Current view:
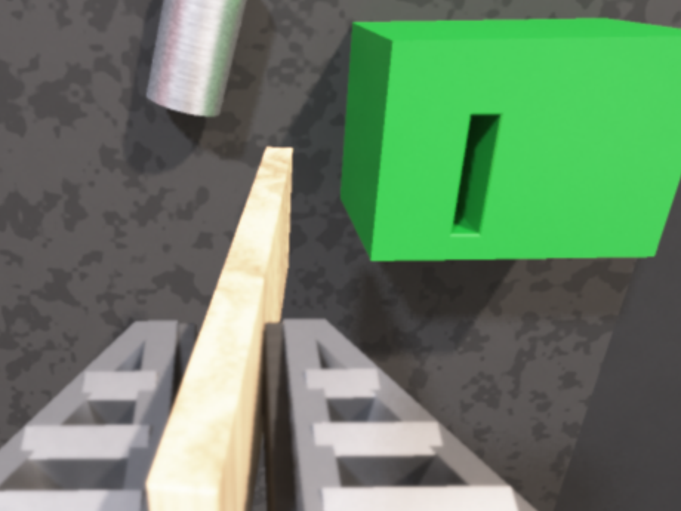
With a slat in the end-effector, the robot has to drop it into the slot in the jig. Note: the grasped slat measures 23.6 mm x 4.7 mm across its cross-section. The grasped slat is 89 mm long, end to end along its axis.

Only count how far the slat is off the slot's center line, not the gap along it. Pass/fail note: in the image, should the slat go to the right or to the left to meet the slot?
To the right

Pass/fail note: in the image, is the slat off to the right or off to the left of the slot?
Off to the left

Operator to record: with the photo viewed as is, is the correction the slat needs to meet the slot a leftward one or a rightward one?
Rightward

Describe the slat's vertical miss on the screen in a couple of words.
Too far down

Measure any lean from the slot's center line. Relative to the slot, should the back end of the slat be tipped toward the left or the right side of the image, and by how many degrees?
Toward the right side, 8 degrees
